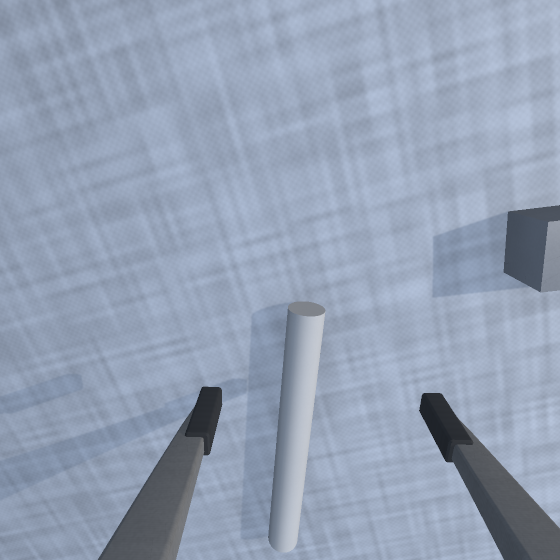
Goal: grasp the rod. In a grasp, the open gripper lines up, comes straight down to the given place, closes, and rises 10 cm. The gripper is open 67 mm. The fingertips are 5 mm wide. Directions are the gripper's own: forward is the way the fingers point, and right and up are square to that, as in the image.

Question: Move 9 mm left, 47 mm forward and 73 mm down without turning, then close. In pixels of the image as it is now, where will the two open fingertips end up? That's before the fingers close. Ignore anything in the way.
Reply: (224, 457) and (352, 460)

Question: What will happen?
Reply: It's held firmly, and lifts cleanly.

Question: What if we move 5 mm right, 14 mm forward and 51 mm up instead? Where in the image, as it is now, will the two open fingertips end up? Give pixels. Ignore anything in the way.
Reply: (238, 239) and (442, 244)
